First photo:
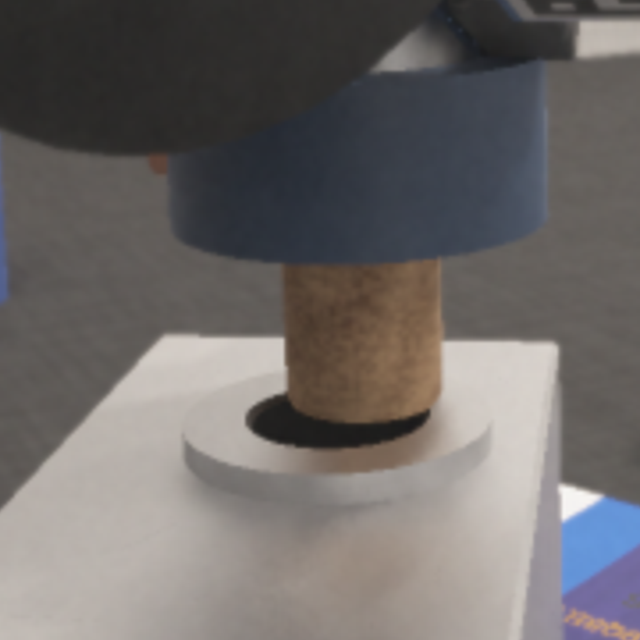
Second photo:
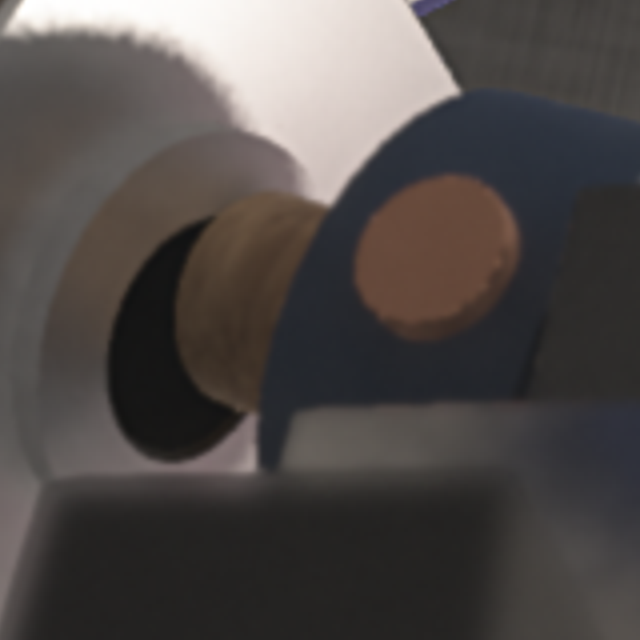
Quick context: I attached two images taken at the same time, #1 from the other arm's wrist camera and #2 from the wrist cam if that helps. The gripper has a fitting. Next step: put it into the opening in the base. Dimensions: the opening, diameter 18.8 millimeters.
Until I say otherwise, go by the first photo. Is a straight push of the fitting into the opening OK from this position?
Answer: No. Shift the fitting 3.2 mm to the left and 5.3 mm toward the viewer. Then push it straight in.
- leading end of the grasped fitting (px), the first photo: (365, 396)
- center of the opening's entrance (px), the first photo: (337, 414)
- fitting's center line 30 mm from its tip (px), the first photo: (356, 134)
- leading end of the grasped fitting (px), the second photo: (248, 294)
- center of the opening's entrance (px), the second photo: (199, 341)
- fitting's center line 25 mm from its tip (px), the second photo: (492, 381)
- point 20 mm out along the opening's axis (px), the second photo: (389, 416)
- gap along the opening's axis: 0.2 mm
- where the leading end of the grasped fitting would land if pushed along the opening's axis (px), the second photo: (247, 294)
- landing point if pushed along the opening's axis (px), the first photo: (365, 397)
